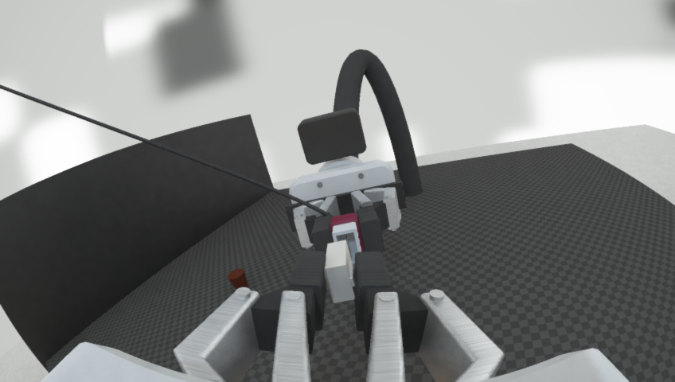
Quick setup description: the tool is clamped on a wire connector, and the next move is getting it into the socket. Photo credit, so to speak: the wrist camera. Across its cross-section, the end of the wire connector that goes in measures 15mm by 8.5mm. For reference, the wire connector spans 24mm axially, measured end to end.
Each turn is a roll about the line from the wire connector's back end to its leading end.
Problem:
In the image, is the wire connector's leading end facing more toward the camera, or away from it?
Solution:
Away
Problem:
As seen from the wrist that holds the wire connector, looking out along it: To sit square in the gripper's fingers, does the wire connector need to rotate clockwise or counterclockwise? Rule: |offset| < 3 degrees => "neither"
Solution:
Clockwise
